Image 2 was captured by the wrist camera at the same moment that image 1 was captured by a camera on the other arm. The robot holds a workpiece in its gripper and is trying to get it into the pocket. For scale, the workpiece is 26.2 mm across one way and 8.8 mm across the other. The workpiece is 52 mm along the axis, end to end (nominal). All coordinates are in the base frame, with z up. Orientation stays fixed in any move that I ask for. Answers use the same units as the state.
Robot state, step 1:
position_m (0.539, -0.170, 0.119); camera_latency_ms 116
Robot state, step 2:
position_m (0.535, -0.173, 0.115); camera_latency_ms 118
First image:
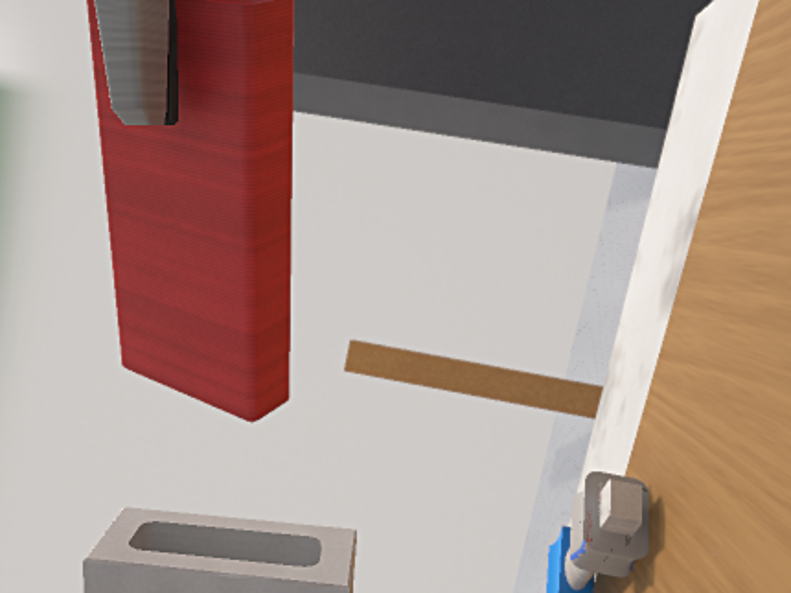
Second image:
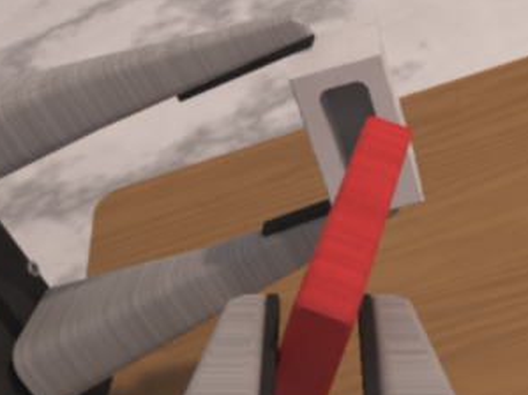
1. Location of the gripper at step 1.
(0.539, -0.170, 0.119)
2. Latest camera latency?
118 ms
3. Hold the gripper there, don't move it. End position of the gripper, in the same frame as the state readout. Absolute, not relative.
(0.535, -0.173, 0.115)
